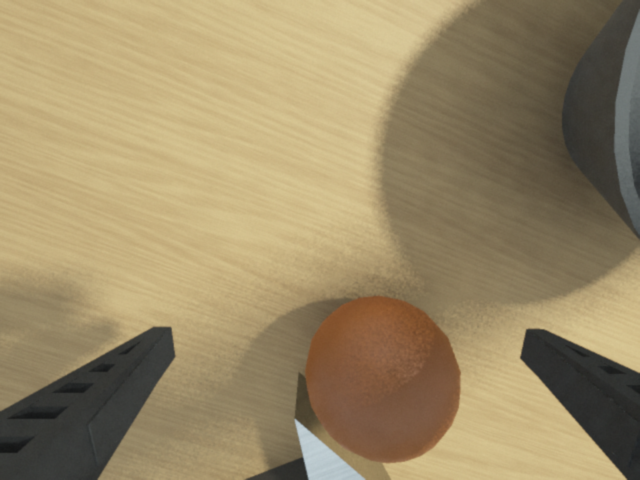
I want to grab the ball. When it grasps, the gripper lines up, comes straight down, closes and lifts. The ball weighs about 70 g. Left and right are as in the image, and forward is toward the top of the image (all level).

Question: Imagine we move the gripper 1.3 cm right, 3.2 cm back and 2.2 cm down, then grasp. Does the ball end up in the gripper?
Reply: Yes.
